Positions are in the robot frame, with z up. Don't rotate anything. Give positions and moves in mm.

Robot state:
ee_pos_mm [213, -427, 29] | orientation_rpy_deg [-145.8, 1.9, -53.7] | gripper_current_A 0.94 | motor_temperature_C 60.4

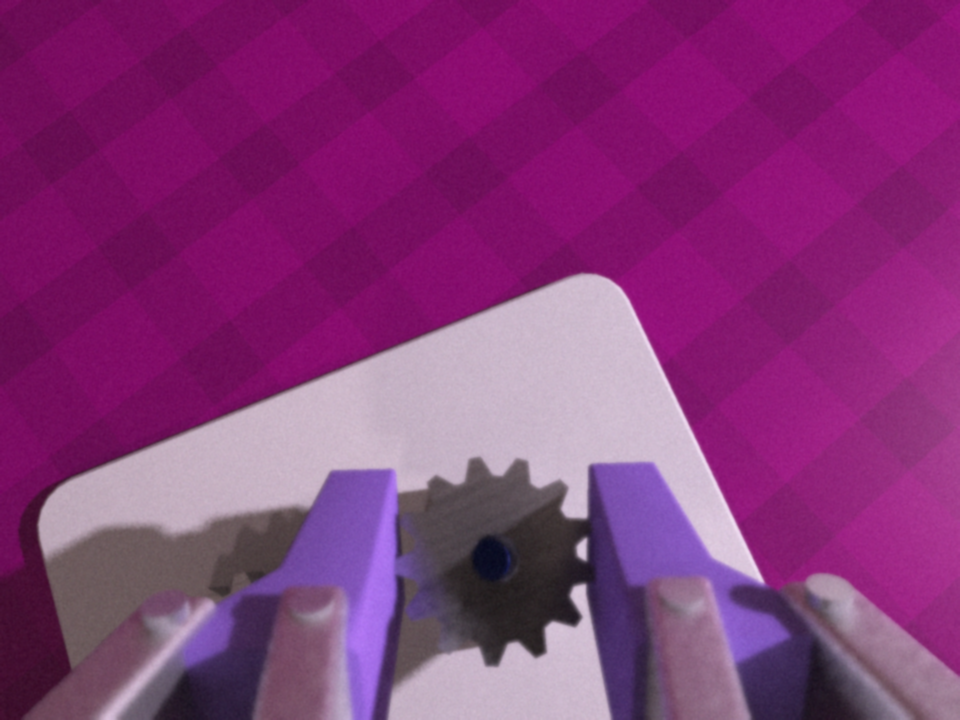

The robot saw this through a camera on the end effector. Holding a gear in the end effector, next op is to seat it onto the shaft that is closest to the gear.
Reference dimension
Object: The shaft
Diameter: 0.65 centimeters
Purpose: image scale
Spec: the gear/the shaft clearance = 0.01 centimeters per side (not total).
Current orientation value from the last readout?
[-145.8, 1.9, -53.7]

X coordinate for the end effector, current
213

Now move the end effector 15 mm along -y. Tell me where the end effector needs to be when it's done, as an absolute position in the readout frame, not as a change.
[213, -442, 29]
